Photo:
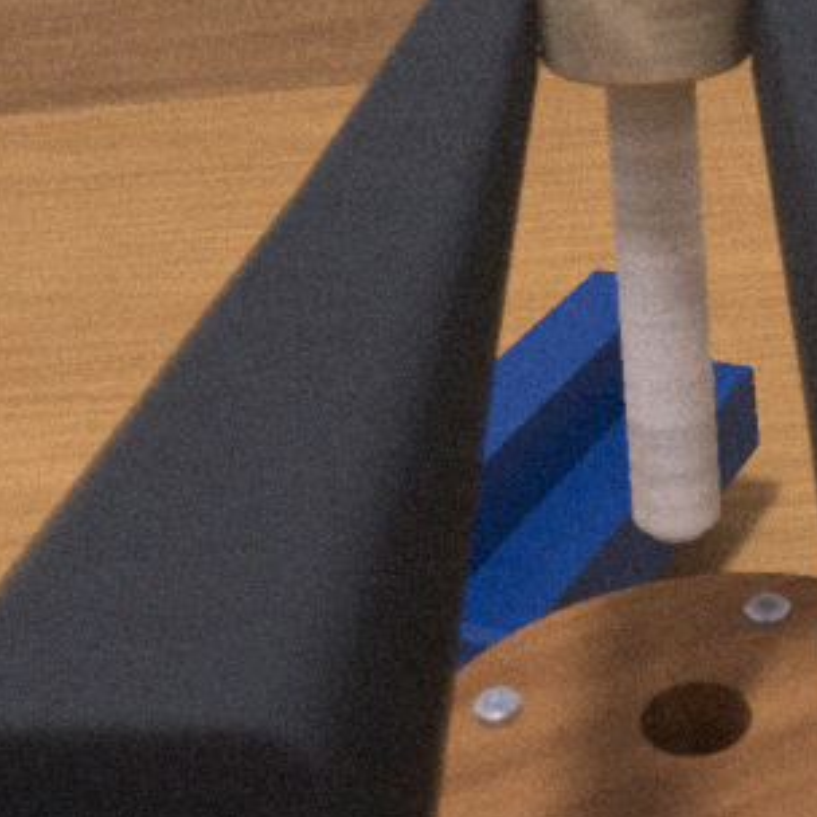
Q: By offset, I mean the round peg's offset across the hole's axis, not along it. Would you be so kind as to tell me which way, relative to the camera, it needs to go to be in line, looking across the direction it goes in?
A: Toward the camera
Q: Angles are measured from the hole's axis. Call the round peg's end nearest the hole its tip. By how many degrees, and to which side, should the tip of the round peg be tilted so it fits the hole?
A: 2° to the right
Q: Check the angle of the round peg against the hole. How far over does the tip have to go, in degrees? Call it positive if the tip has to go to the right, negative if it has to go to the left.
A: +2°
